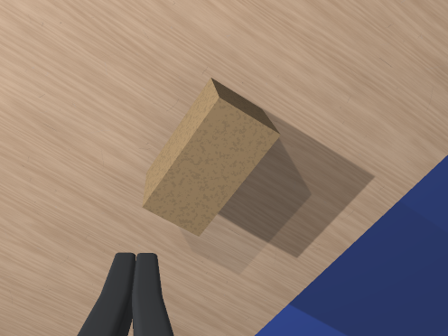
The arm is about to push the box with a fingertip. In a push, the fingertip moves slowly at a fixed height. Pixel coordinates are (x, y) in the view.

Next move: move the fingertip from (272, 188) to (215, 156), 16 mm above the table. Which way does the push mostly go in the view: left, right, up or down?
left

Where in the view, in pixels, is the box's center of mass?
(204, 155)

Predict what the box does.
It slides along with almost no turn.
